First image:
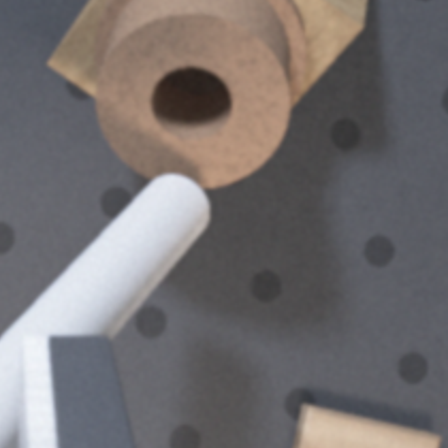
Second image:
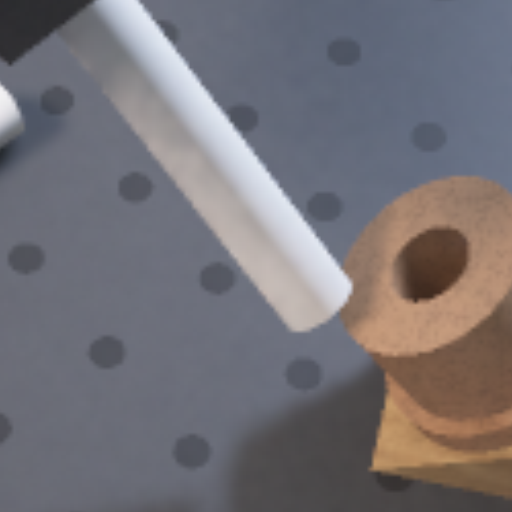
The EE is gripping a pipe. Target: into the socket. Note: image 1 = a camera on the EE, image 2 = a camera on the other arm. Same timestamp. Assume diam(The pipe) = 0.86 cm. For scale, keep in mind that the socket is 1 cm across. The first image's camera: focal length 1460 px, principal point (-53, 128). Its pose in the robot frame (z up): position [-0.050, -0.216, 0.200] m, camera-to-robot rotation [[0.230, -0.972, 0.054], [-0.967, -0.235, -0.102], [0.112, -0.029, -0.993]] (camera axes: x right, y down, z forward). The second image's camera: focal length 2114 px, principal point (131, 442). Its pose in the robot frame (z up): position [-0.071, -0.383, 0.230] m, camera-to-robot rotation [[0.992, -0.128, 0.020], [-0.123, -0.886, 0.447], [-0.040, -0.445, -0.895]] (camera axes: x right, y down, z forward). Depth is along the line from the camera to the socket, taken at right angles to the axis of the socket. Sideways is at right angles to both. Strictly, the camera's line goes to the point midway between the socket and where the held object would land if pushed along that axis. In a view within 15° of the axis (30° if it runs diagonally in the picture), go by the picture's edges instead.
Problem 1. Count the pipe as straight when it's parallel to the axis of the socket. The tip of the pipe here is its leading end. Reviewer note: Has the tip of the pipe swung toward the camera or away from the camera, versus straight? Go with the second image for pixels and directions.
The tip has swung 16° toward the camera.
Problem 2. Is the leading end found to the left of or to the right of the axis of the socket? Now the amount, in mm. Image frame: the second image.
12 mm left
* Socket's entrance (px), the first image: (191, 103)
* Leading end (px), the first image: (176, 206)
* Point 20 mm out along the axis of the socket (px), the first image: (179, 177)
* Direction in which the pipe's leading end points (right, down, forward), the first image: [0.48, -0.36, 0.80]
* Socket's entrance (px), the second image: (429, 264)
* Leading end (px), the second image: (318, 304)
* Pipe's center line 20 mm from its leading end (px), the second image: (219, 175)
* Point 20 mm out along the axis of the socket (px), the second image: (341, 163)
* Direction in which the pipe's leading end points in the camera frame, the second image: [0.58, 0.67, 0.45]
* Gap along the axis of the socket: 4 mm
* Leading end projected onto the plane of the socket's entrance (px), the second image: (336, 322)
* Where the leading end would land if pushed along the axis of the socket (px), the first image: (178, 192)
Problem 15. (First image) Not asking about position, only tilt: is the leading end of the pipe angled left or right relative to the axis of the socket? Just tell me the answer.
Right
